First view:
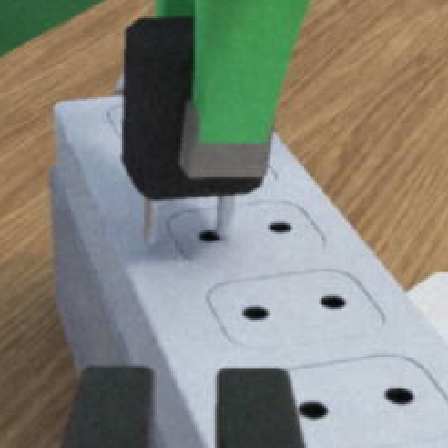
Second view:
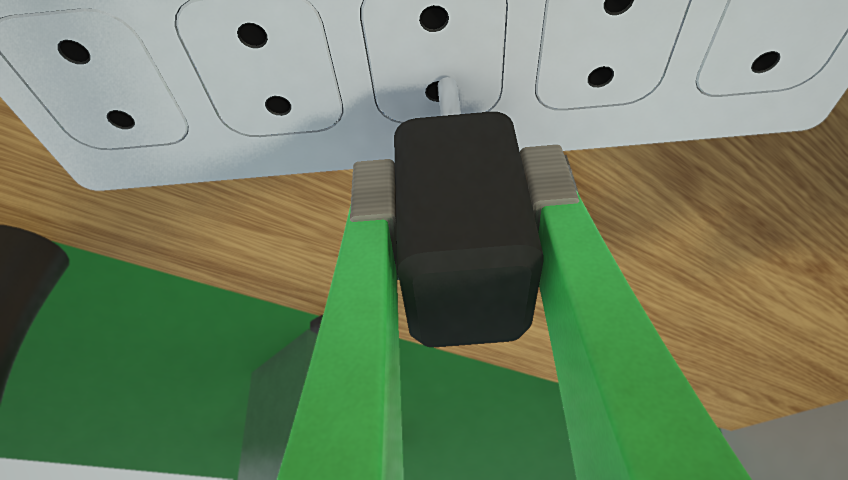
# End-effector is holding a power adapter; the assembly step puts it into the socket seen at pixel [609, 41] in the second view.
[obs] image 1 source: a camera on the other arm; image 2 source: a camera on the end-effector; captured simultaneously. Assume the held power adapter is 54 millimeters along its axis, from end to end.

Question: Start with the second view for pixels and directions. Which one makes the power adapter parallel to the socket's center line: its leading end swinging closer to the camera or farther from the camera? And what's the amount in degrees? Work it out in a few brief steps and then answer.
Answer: If it were straight, the power adapter would be seen about 43° from end-on
It's seen about 40° from end-on
Its tail end leans 43 - 40 = 3° closer to the camera, so its leading end points farther from the camera
=> Closer, 3°
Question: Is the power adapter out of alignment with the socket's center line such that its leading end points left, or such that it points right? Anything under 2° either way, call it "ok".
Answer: ok
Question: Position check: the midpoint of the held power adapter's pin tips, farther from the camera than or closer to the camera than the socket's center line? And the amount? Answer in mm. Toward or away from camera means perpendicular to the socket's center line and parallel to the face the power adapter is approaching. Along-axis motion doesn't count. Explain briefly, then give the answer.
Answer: The second view: leading end at [448, 116], socket at [609, 41]
The first view: leading end at [187, 237], socket at [294, 307]
Let g be the gap along the axis, d the offset away from the second view's camera, and s the offset to the right in the second view
s ≈ -38.8 mm
In the second view it looks -1.1 mm out along the axis: 0.65 g + 0.74 d + 0.17 s = -1.1
In the first view it looks 15.9 mm out along the axis: 0.85 g - 0.32 d - 0.42 s = 15.9
Solving: g = 1.8 mm, d = 5.9 mm
=> Farther, 5.9 mm
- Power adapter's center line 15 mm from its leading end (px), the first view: [190, 184]
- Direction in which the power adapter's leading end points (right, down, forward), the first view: [-0.05, 0.87, 0.49]
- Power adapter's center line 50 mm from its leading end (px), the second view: [469, 290]
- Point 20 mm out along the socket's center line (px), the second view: [634, 103]
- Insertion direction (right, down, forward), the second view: [-0.05, -0.82, 0.57]
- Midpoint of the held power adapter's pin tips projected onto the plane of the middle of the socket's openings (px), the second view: [447, 111]
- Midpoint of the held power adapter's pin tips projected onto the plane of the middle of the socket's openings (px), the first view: [187, 243]
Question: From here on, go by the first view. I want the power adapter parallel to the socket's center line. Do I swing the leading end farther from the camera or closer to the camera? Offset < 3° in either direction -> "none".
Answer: none
